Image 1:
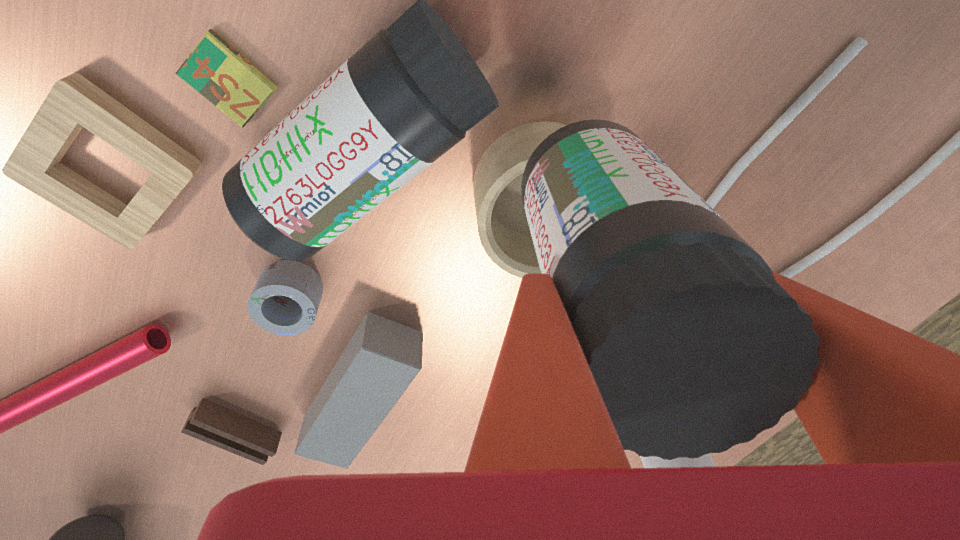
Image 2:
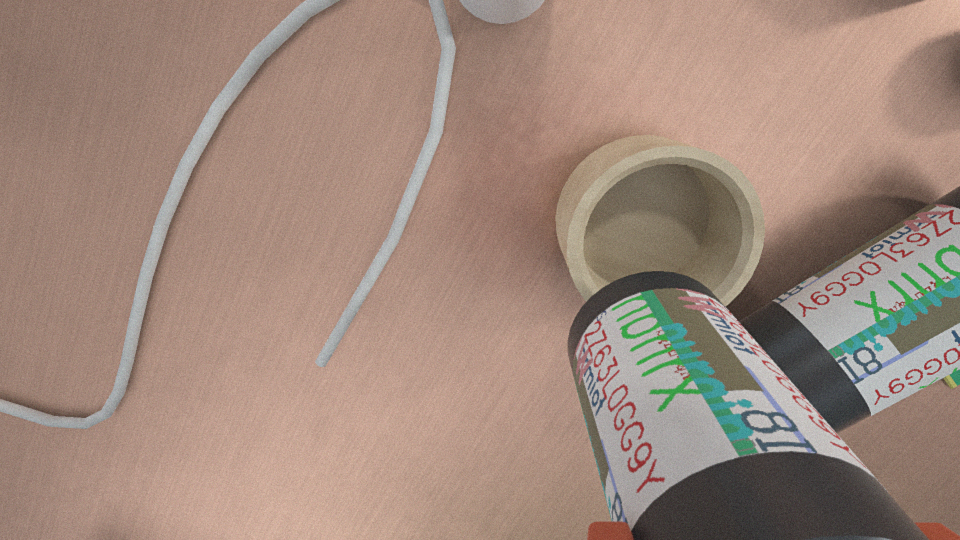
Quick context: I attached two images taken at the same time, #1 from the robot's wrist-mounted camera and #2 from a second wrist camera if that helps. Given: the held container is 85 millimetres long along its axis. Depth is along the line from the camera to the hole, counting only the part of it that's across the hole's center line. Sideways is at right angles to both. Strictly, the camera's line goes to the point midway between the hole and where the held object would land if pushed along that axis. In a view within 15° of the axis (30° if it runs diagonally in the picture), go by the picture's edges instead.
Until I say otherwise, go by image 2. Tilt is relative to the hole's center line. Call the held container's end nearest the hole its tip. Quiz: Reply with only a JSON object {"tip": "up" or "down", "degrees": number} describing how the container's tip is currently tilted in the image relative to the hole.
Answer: {"tip": "up", "degrees": 5}
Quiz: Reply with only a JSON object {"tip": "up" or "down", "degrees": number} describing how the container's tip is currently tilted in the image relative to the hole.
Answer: {"tip": "up", "degrees": 5}
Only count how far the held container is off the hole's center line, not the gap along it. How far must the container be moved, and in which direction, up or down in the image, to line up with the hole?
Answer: 21 mm up
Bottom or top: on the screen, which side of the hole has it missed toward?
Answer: bottom
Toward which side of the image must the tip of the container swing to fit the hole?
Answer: Right
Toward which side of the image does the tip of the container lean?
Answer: Left
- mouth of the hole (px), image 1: (551, 222)
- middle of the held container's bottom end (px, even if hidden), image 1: (585, 183)
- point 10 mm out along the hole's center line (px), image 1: (556, 237)
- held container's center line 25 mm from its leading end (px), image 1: (605, 218)
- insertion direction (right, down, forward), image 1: [-0.05, -0.58, 0.81]
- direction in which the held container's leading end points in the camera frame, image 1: [-0.02, -0.51, 0.86]
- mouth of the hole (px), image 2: (664, 244)
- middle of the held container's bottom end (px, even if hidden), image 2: (644, 337)
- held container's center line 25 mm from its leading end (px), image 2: (678, 402)
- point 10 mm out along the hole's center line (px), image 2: (676, 256)
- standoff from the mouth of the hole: 12 mm
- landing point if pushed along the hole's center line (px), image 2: (632, 317)
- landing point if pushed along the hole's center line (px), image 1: (576, 165)
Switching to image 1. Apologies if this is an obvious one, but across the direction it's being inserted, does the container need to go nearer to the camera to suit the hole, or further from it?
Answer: further
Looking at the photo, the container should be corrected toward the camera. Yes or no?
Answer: No
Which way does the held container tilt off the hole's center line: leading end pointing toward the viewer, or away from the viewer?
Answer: away
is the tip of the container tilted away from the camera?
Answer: yes
